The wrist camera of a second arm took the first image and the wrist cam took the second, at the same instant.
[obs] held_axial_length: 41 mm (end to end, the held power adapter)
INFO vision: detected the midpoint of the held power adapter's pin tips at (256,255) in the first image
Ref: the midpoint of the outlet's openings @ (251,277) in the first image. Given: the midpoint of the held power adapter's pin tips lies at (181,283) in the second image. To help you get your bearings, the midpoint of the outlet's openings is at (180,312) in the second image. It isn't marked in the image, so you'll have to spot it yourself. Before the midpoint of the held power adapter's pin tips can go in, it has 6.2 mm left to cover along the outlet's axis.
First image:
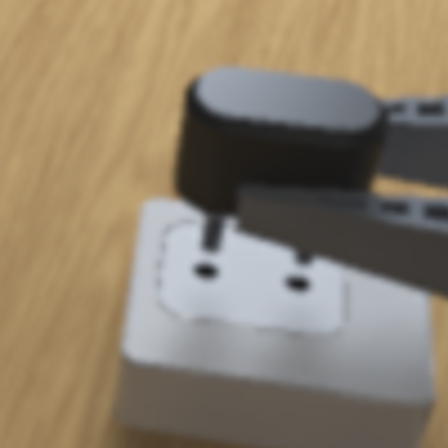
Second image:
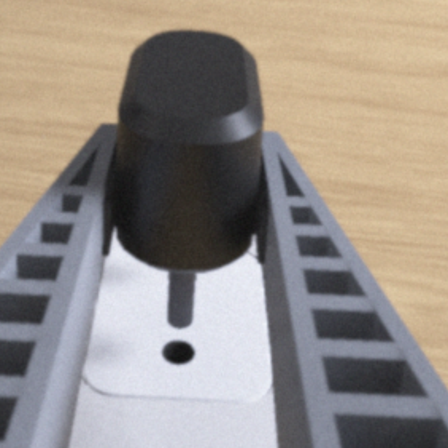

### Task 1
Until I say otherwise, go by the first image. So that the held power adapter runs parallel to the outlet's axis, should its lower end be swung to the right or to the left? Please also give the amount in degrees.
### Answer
0 deg
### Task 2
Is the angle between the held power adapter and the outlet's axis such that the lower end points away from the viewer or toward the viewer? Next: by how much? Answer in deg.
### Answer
0 deg
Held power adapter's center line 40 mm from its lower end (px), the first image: (287,99)
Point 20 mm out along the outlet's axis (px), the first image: (266,204)
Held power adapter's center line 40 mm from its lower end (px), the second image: (193,71)
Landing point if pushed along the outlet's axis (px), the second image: (180,312)
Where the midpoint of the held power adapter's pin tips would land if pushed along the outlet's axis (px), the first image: (251,277)
